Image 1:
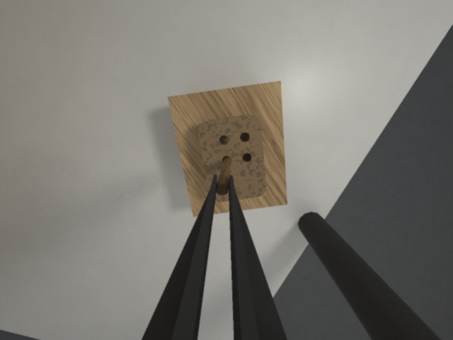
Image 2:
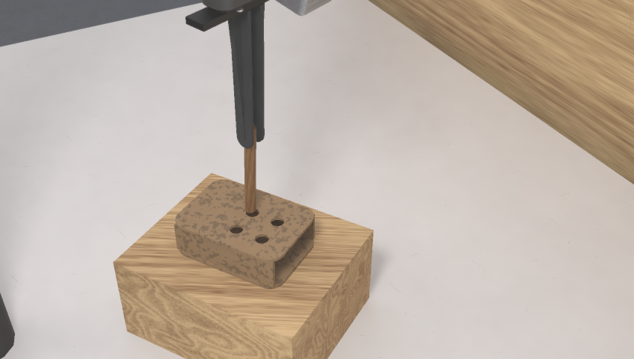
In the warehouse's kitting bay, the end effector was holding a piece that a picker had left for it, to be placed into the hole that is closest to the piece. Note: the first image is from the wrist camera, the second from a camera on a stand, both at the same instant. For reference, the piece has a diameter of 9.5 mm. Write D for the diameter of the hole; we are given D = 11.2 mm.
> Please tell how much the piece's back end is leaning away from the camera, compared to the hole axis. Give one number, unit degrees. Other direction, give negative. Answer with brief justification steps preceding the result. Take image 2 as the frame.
If it were straight, the piece would be seen about 51° from end-on
It's seen about 53° from end-on
Its back end leans 53 - 51 = 2° away from the camera, so its tip points towards the camera
So: +2
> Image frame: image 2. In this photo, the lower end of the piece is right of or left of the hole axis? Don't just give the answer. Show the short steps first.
Tip at [250, 210], hole at [252, 212]
Gap along the axis ≈ 1.8 mm
Pushed straight in, it lands at [250, 212]
Its miss has a component of 2.0 px left
Scale that way ≈ 1.21 px/mm
Offset = 2.0 / 1.21 = 1.7 mm
So: Left
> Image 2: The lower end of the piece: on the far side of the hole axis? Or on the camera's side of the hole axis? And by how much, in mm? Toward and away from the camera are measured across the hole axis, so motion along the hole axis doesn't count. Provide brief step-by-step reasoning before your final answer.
Image 2: tip at [250, 210], hole at [252, 212]
Image 1: tip at [227, 161], hole at [226, 160]
Let g be the gap along the axis, d the offset away from image 2's camera, and s the offset to the right in image 2
s ≈ -1.7 mm
In image 2 it looks 1.7 mm out along the axis: 0.77 g + 0.64 d = 1.7
In image 1 it looks 0.7 mm across the axis (right is positive): -0.75 d - 0.66 s = 0.7
Solving: g = 1.7 mm, d = 0.6 mm
So: Far side, 0.6 mm
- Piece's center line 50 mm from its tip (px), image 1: [224, 175]
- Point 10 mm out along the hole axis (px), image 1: [226, 162]
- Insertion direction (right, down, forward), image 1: [-0.02, -0.26, 0.97]
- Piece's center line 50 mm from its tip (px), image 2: [250, 159]
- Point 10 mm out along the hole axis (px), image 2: [252, 203]
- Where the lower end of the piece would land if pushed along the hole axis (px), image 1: [227, 161]
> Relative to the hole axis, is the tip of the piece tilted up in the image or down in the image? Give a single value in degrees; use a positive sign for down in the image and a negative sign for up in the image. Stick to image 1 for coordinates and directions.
0
